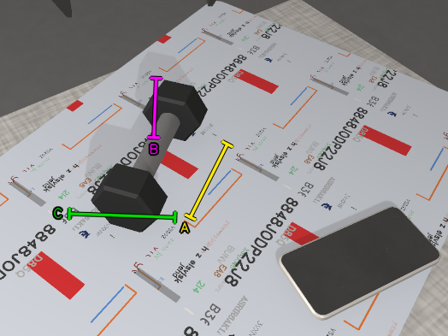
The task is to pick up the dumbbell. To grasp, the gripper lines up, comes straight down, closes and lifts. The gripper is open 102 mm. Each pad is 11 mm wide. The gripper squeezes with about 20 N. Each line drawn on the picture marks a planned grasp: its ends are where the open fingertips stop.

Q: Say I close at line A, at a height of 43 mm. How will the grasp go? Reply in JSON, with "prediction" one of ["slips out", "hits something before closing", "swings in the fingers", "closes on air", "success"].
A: {"prediction": "closes on air"}
